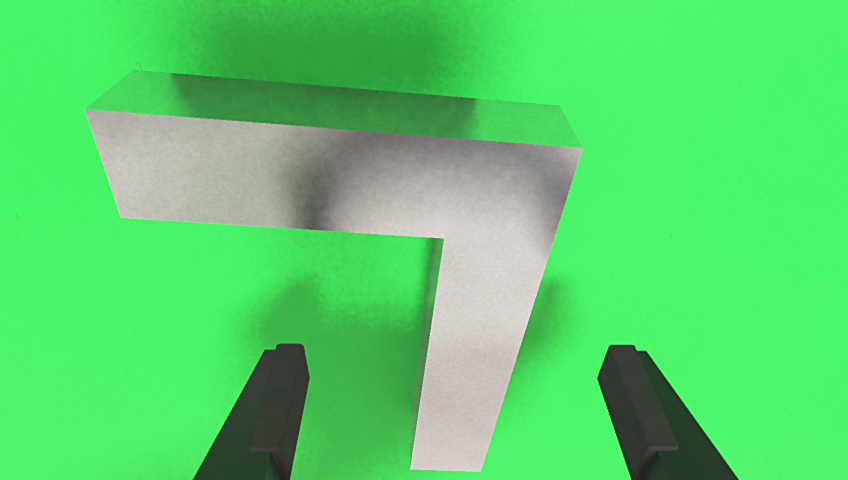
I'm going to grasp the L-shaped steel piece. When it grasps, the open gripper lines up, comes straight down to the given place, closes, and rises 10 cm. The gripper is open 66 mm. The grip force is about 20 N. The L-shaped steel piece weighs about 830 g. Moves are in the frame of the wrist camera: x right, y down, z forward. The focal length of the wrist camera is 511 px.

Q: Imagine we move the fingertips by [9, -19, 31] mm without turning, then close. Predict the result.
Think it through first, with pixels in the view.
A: Open fingertips: [363, 266] and [595, 267]
Their height above the table: 4 mm
Way in: clear.
The fingers overlap it by 17 mm from their tips.
Width at the pads: 25 mm
Once gripped, the pads press on it head-on.
Weight: about 830 g
Center of mass: [416, 273], 16 mm horizontally from the middle of where it's gripped
The pads can hold that.
Answer: It's held firmly, and lifts cleanly.

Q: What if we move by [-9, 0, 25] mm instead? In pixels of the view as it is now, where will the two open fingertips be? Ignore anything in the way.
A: [296, 339] and [538, 339]

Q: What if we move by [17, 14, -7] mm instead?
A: [382, 435] and [695, 435]

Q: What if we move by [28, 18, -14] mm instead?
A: [435, 467] and [767, 466]

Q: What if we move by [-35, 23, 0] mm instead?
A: [150, 463] and [446, 462]

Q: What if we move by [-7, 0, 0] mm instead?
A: [275, 360] and [570, 361]

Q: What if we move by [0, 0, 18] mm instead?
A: [322, 344] and [576, 345]
